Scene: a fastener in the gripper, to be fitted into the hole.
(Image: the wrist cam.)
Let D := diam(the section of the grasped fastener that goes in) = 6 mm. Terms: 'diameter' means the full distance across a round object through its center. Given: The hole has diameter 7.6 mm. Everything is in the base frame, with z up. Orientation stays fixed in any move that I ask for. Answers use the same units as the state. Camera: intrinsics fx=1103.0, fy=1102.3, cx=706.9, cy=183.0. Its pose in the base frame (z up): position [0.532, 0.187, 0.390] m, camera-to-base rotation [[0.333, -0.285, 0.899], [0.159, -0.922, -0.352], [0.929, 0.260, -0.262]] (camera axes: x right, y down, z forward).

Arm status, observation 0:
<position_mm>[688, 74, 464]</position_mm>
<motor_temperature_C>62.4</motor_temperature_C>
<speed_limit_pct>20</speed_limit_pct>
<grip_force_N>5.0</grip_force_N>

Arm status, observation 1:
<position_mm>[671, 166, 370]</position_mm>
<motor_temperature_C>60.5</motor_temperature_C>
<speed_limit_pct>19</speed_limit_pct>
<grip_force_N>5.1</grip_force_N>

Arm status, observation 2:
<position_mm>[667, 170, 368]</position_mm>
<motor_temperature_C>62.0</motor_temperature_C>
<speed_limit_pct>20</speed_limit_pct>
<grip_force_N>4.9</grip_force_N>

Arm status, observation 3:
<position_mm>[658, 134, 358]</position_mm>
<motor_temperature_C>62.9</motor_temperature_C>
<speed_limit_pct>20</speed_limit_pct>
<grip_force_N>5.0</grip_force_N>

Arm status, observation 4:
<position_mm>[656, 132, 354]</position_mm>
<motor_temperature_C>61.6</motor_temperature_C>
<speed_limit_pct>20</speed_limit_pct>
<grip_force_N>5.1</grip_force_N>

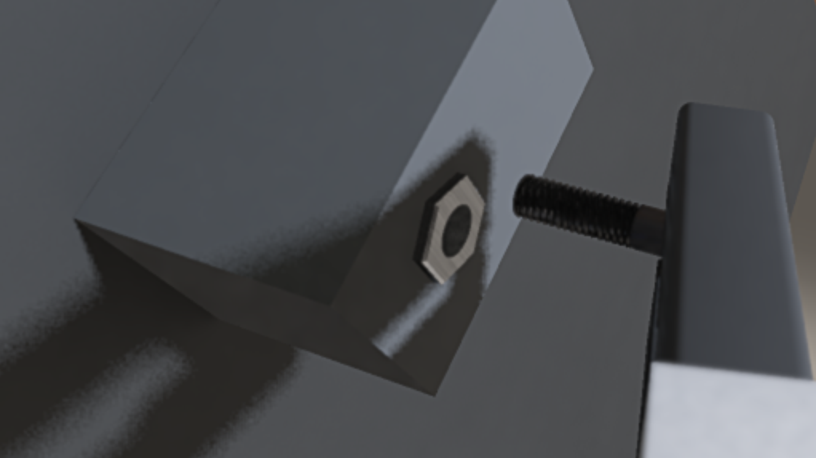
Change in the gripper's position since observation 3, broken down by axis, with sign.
[-2, -2, -4]

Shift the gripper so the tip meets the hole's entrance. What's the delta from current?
[1, -8, -9]
